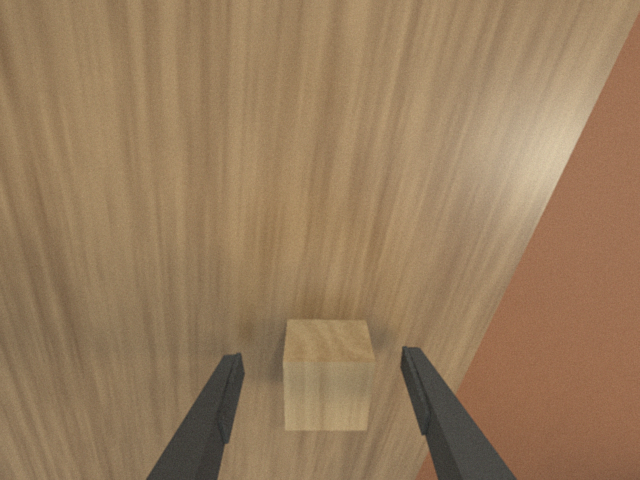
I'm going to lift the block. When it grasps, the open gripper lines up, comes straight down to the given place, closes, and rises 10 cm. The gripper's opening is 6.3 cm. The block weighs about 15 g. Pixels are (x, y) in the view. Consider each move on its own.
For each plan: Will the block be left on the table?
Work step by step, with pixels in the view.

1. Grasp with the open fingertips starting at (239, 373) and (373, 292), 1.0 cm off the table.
Way in: clear.
The fingers overlap it by 1.2 cm from their tips.
They meet a corner or a slope.
That's too steep for friction to hold.
Answer: Yes.

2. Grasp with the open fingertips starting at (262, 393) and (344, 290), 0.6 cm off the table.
Way in: clear.
The fingers overlap it by 1.7 cm from their tips.
They meet a corner or a slope.
That's too steep for friction to hold.
Answer: Yes.

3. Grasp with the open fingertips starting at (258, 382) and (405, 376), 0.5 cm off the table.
Way in: clear.
The fingers overlap it by 1.8 cm from their tips.
Width at the pads: 3.1 cm
Once gripped, the pads press on it head-on.
Weight: about 15 g
Center of mass: (326, 374), 1.1 cm horizontally from the middle of where it's gripped
The pads can hold that.
Answer: No.
